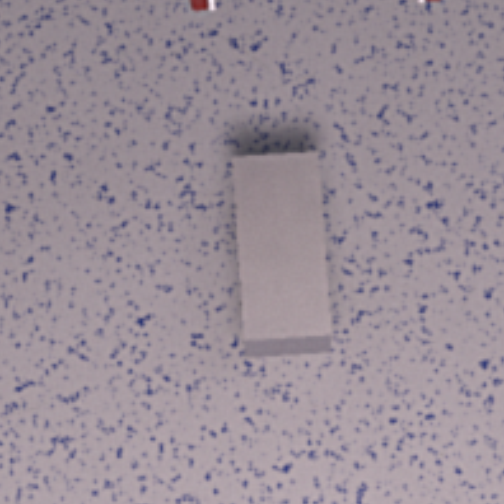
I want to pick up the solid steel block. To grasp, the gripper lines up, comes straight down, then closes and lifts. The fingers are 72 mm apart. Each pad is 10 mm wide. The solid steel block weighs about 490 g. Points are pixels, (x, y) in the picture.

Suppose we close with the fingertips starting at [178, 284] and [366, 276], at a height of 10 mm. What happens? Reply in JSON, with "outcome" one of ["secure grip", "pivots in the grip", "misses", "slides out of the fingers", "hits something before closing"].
{"outcome": "secure grip"}
